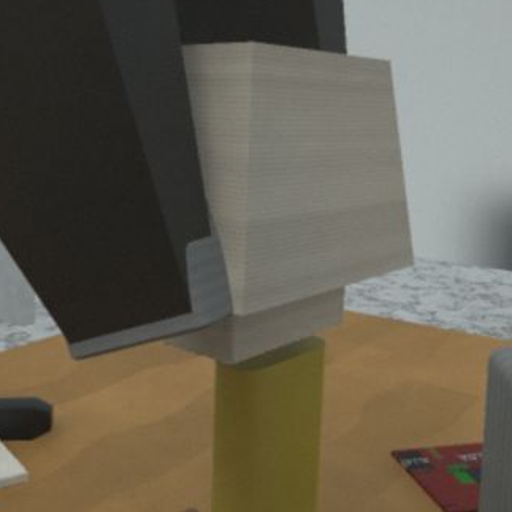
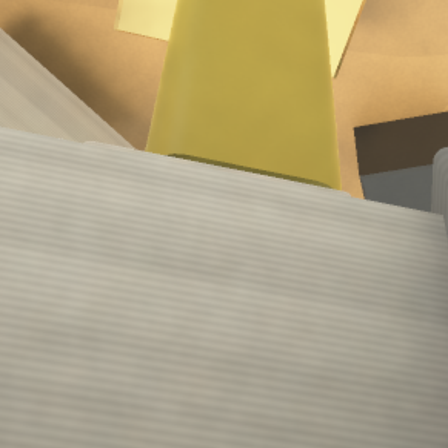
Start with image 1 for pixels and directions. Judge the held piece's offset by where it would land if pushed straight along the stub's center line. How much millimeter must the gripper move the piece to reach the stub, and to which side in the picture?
2 mm to the right

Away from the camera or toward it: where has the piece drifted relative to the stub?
Toward it

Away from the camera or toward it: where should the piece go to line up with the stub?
Away from it

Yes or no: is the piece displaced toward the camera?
Yes
